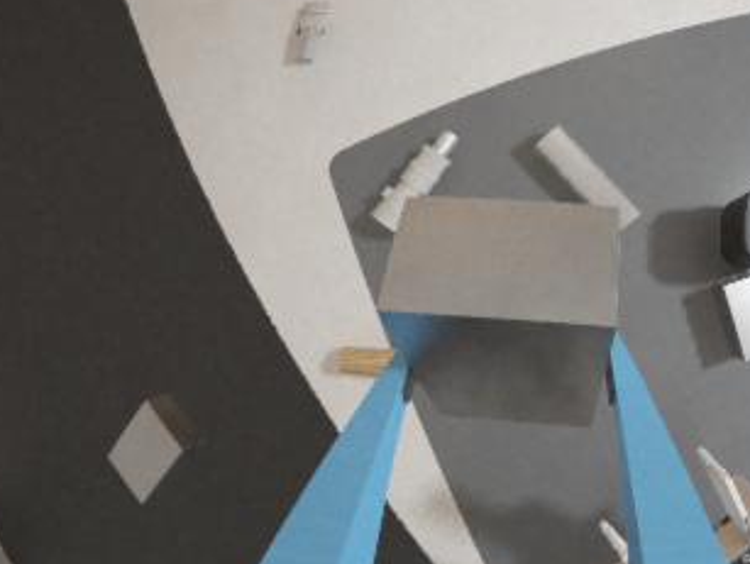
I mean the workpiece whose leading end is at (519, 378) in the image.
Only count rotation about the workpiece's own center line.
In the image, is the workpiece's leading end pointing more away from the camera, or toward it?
away

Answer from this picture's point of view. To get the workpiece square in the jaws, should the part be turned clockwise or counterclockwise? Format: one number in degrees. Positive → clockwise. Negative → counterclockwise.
-5

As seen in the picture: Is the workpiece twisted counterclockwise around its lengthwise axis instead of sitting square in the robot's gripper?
no

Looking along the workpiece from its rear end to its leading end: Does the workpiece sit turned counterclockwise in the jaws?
no

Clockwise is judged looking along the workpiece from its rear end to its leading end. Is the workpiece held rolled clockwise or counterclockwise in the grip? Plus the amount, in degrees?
5° clockwise
